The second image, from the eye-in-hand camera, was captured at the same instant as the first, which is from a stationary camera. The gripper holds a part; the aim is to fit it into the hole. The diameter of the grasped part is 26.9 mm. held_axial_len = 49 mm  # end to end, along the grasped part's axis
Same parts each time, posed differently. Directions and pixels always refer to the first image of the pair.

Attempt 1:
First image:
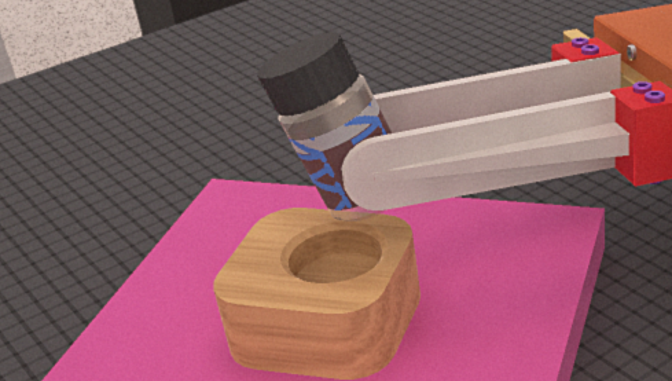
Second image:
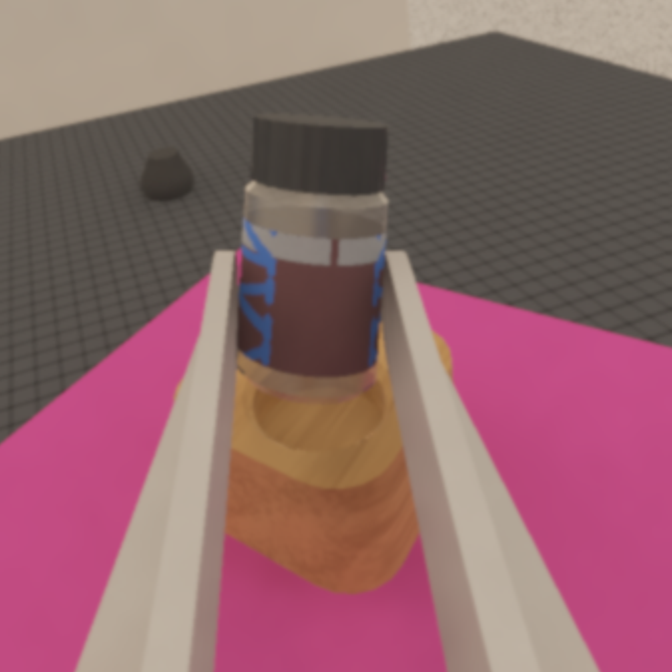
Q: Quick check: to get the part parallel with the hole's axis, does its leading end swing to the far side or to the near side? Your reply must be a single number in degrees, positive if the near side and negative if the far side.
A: -8
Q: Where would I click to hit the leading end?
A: (374, 198)
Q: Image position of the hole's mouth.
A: (334, 250)
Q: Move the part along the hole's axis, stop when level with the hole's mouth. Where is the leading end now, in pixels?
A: (380, 242)

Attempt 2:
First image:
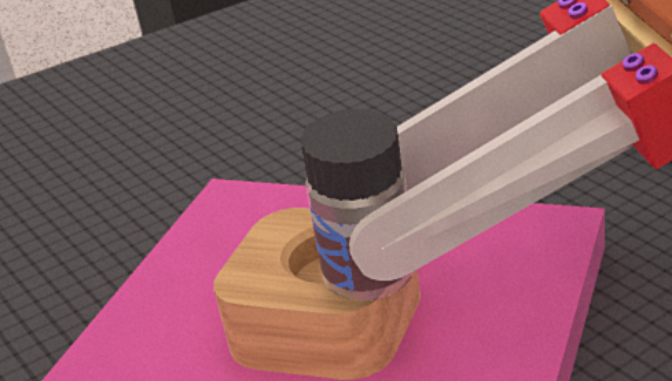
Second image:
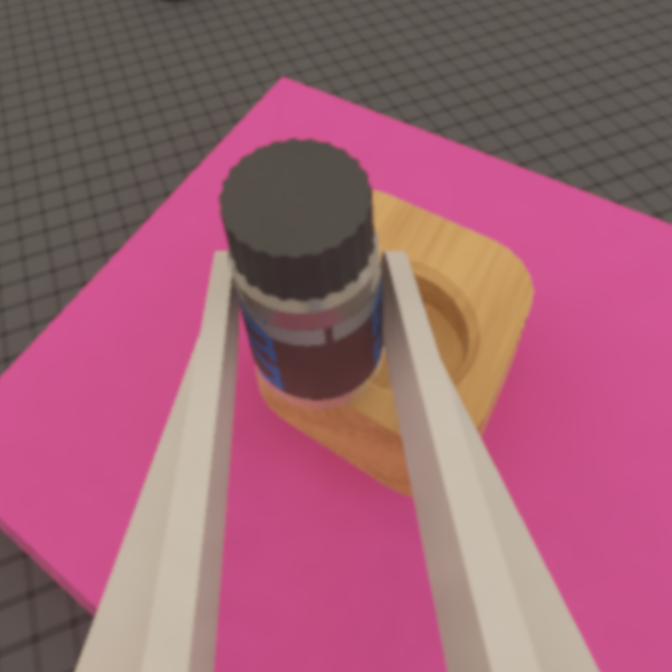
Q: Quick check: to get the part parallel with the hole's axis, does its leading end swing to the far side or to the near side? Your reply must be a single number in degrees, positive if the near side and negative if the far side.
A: 5
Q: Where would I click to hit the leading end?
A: (369, 274)
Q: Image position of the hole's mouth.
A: (334, 250)
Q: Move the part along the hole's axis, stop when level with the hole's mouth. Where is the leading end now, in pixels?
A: (370, 277)

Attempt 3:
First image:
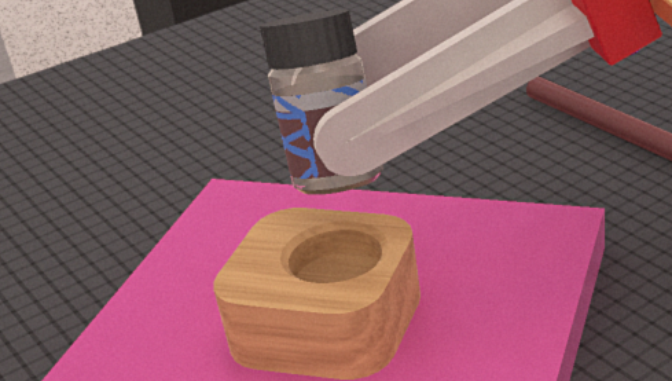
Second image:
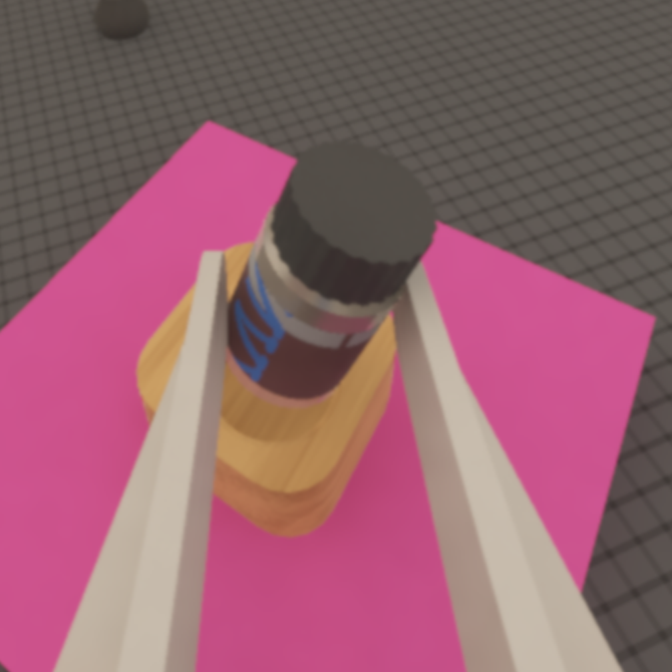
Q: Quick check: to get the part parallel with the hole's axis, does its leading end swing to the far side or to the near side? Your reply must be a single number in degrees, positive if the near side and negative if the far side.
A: -18
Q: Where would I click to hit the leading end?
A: (339, 183)
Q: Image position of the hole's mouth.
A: (334, 250)
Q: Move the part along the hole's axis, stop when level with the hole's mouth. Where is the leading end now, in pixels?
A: (349, 242)

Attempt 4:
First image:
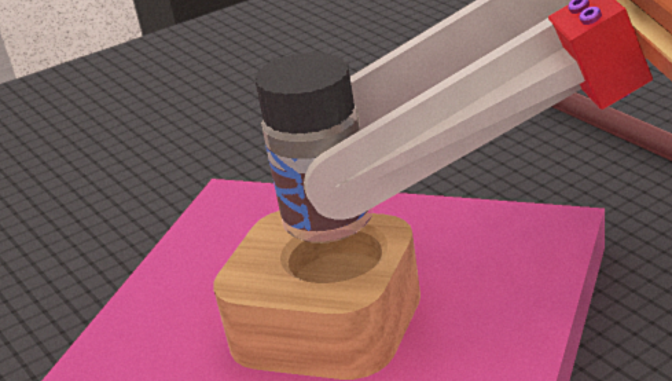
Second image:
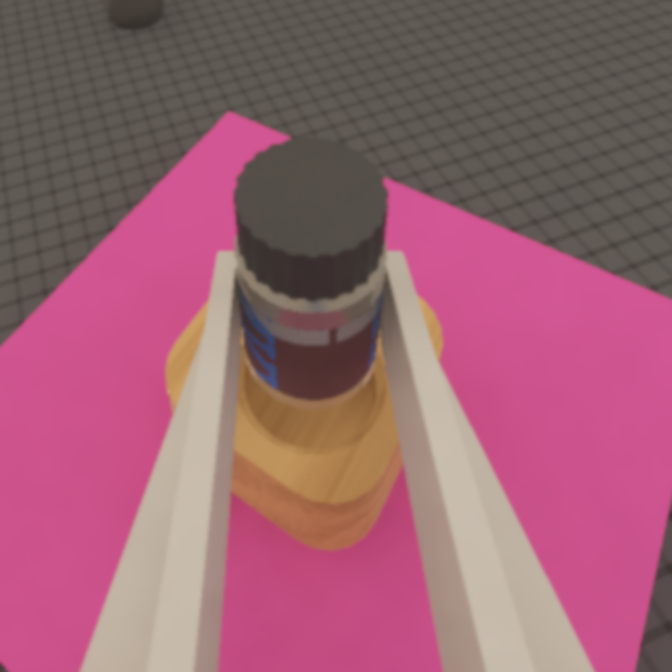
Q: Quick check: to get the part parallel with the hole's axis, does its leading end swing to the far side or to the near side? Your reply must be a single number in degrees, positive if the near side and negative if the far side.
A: 0
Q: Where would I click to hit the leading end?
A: (328, 221)
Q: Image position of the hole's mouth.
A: (334, 250)
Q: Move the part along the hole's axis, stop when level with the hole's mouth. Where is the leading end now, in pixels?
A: (334, 250)

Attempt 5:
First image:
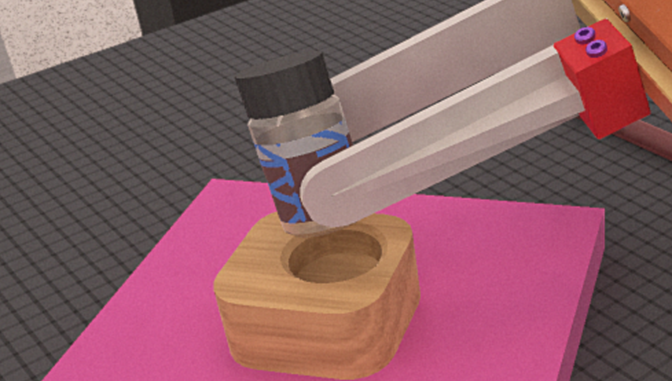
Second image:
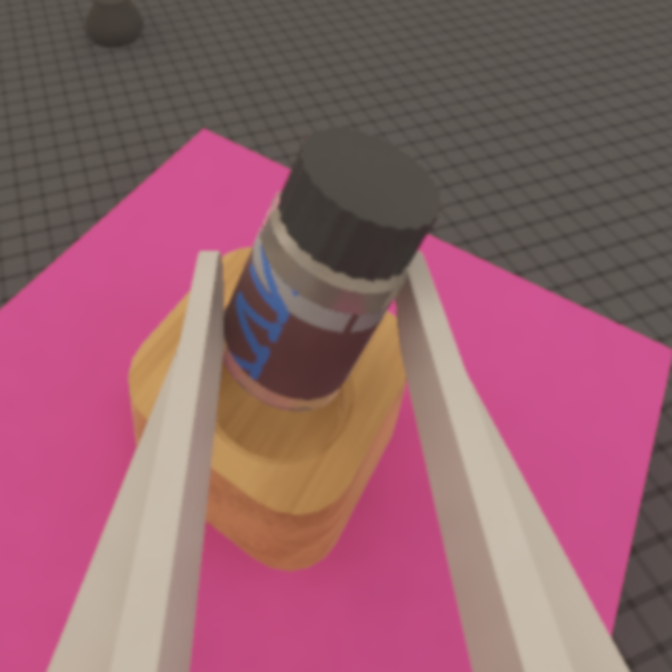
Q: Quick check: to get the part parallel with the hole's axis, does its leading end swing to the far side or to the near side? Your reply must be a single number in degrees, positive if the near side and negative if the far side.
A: -16
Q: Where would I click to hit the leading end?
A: (329, 221)
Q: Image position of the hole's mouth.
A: (334, 250)
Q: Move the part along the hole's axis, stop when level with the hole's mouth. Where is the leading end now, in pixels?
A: (334, 251)
